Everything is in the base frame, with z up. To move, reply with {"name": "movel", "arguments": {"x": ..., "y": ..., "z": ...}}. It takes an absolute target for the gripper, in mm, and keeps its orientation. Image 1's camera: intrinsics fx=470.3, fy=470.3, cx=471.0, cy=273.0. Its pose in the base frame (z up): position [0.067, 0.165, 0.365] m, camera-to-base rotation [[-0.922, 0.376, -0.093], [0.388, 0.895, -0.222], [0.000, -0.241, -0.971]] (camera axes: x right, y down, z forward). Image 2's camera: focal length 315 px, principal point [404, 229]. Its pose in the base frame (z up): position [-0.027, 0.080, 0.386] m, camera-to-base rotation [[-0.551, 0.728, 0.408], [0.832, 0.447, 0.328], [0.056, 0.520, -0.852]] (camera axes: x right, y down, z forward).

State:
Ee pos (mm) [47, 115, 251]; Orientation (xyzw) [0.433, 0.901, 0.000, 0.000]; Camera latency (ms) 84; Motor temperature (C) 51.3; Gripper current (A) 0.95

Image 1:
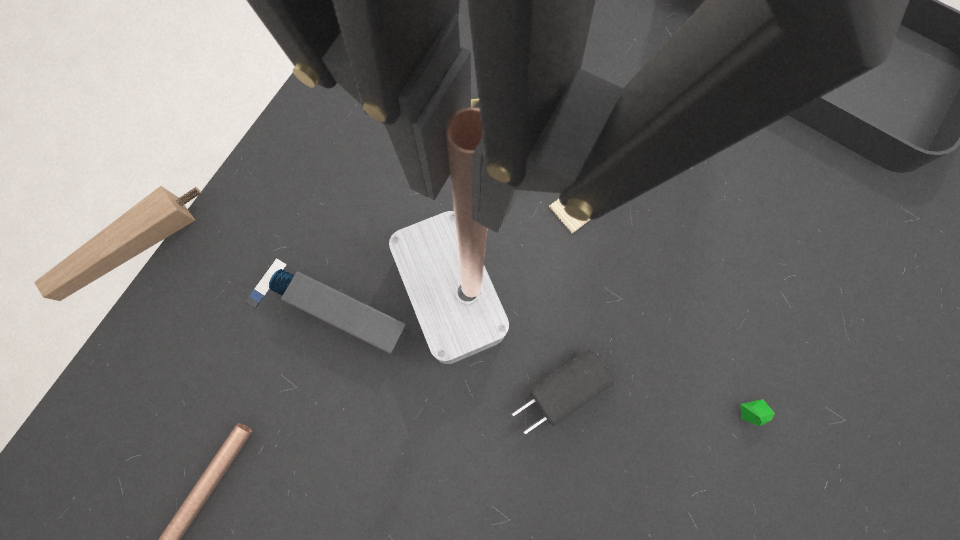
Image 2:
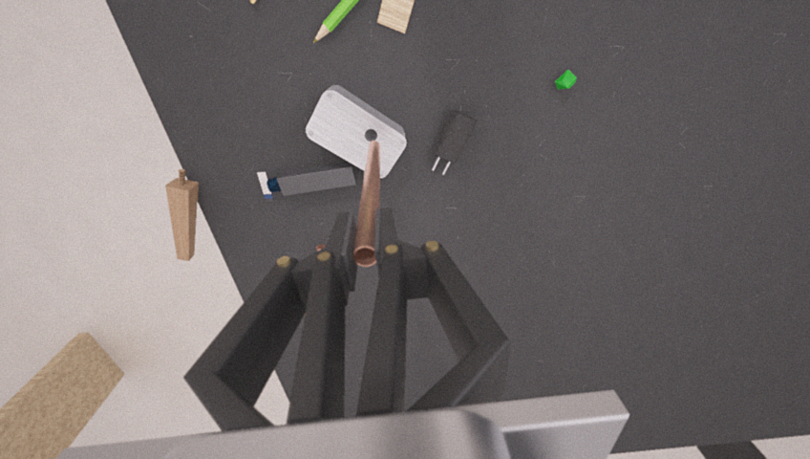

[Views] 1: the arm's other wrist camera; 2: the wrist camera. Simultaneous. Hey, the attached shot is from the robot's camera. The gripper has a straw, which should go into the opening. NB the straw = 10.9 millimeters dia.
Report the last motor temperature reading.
51.3 C
